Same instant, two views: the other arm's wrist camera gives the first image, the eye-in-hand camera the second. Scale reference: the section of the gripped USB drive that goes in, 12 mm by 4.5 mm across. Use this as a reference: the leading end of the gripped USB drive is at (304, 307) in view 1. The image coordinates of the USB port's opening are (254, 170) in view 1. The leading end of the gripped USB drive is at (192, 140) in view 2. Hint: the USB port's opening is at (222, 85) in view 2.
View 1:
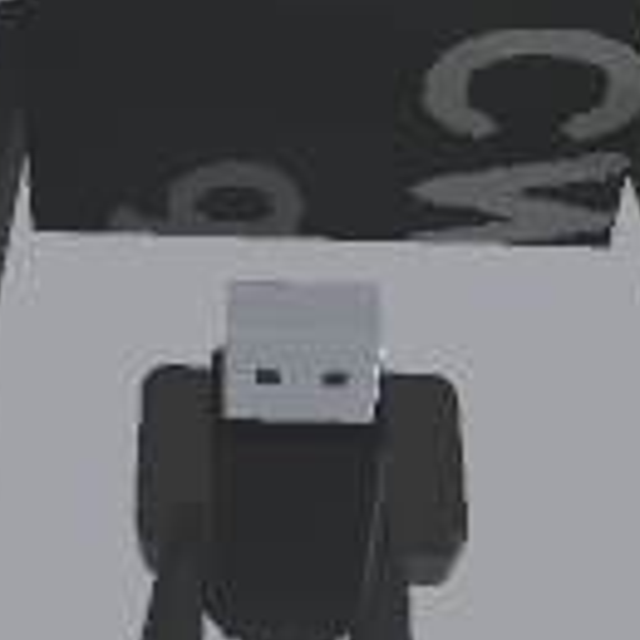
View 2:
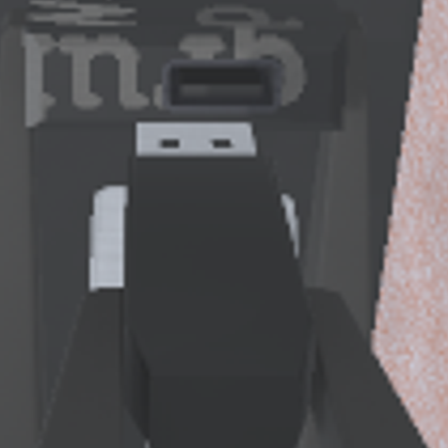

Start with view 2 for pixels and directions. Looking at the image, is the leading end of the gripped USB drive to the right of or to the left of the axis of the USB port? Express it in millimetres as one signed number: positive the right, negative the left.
-4.2

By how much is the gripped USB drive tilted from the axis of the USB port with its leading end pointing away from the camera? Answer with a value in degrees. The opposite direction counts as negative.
0

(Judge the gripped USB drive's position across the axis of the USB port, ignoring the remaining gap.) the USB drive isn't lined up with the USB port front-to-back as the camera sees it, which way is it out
forward, toward the camera

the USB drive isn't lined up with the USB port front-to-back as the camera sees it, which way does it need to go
back, away from the camera

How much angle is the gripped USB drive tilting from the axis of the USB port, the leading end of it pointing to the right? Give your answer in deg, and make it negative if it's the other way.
0
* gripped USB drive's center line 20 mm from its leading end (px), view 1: (293, 448)
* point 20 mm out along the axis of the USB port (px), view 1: (246, 334)
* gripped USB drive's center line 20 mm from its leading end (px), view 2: (203, 231)
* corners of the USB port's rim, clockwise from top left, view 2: (169, 64), (276, 65), (275, 106), (168, 105)
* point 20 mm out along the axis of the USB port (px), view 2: (235, 157)
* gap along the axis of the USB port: 17.1 mm
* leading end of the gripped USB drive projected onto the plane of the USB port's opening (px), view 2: (185, 80)
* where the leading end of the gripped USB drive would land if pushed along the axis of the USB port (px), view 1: (315, 165)

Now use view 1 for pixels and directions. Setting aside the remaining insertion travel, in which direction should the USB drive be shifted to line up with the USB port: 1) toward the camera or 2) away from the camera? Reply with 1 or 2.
1

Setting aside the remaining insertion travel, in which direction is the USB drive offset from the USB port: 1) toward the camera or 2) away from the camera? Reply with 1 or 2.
2
